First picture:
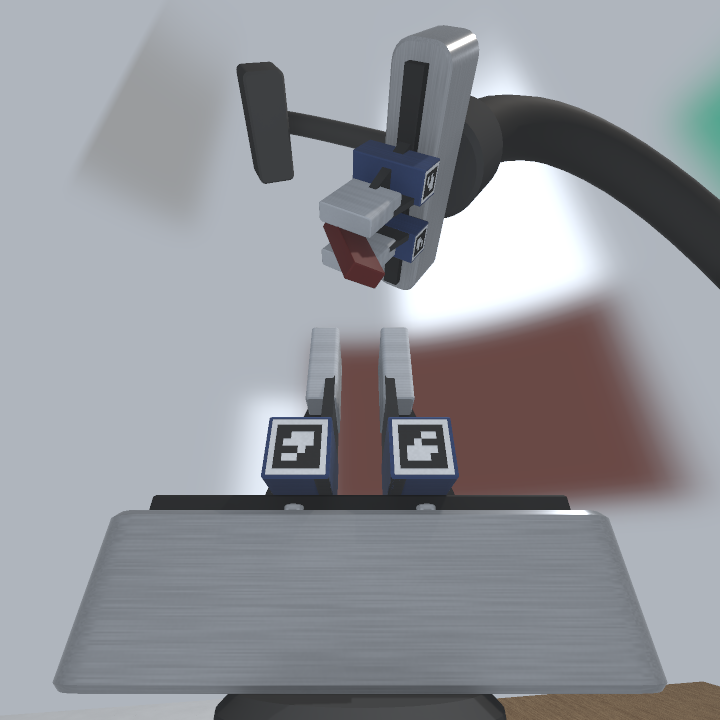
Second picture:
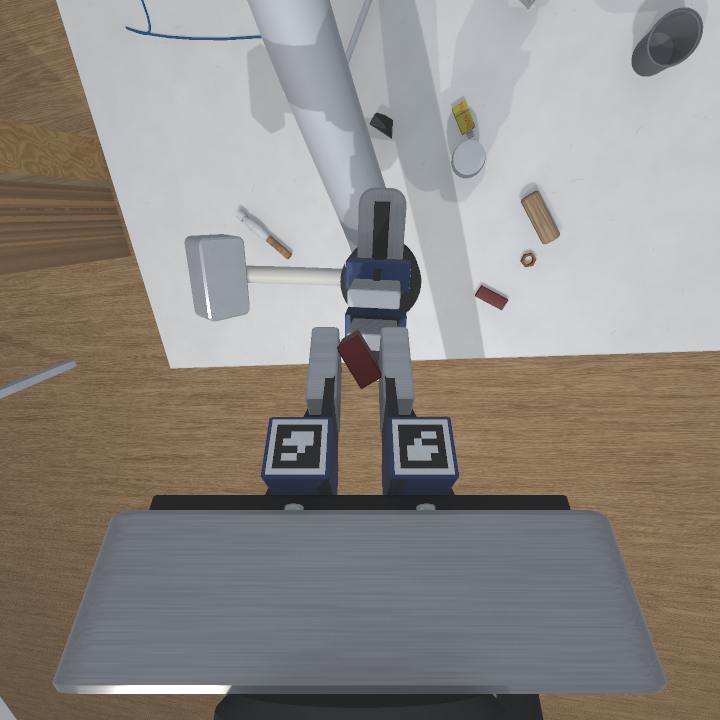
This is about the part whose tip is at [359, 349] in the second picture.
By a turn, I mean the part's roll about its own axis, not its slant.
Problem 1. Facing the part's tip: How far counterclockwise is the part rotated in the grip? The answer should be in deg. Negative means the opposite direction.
-31

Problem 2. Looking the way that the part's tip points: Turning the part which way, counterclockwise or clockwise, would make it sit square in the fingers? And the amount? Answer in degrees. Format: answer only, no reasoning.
31 degrees clockwise

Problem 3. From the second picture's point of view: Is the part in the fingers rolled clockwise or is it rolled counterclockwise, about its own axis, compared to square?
counterclockwise

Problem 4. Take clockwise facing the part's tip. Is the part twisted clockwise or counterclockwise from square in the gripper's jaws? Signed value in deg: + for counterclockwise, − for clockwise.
-31
